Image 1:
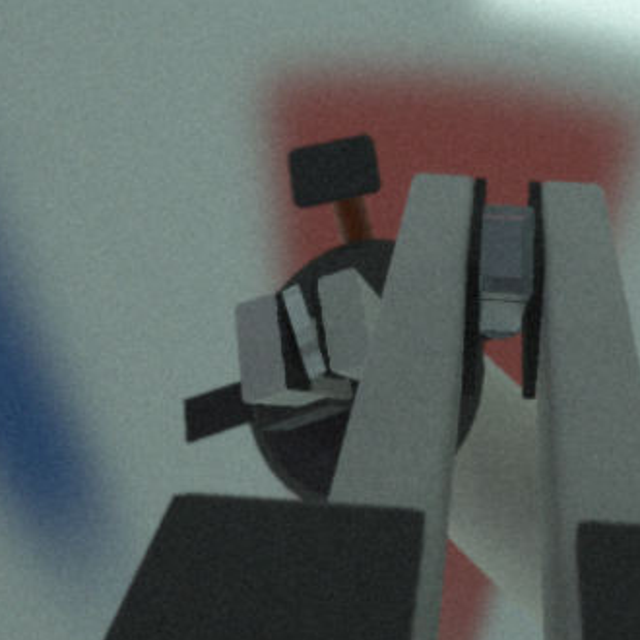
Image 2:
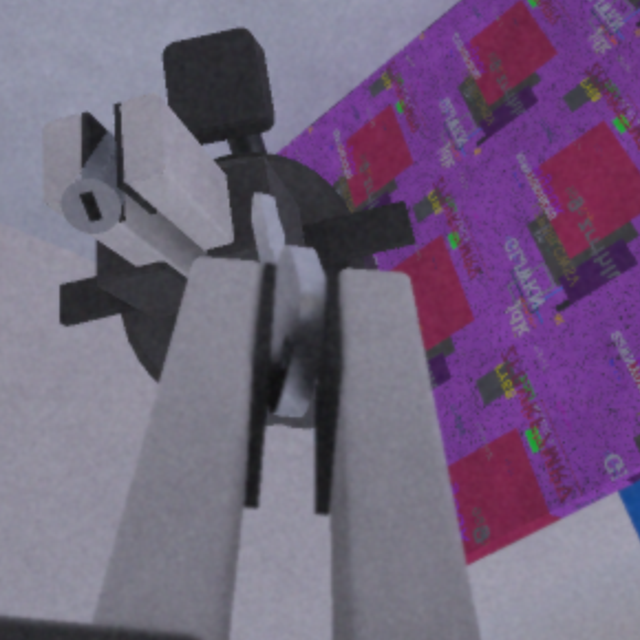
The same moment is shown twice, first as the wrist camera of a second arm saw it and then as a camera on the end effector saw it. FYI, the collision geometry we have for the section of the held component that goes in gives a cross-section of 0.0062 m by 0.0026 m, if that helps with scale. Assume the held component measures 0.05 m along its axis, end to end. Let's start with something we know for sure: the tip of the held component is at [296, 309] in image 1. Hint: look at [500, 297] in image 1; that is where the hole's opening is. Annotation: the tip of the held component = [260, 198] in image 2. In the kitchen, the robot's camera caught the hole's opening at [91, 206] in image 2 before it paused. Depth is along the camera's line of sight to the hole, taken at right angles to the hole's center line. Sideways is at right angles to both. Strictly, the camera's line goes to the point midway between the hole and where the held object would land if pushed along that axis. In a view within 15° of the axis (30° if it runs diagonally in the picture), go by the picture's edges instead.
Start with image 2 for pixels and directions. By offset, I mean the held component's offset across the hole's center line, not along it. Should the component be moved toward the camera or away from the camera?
away from the camera
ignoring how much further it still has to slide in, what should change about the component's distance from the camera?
make it farther
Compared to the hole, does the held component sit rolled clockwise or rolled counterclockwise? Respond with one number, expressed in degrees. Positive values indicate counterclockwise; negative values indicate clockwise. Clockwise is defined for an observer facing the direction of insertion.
-29.7
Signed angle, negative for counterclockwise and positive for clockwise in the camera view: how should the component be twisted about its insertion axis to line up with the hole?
-29.7°
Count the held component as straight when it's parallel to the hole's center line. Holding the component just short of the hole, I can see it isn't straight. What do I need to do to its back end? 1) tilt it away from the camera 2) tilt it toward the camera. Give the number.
1
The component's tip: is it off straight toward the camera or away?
Away, by 6.3°.
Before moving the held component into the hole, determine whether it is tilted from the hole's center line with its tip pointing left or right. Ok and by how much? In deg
Left, 8.4°
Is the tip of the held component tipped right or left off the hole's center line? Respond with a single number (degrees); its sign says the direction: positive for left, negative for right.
8.4
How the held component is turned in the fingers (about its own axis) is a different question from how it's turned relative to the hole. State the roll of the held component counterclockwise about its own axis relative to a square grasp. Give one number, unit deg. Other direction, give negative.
-9.2
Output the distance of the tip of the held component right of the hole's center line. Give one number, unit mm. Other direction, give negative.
29.5
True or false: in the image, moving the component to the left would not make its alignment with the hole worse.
True
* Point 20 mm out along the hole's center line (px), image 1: [498, 312]
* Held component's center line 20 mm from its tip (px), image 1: [300, 321]
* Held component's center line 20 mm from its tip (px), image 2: [273, 251]
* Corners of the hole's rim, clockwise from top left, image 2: [78, 194], [92, 190], [103, 218], [90, 222]
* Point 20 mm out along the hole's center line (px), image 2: [59, 262]
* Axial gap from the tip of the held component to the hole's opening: 9.3 mm
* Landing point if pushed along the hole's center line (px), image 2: [263, 175]
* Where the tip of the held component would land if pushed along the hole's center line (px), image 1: [283, 301]
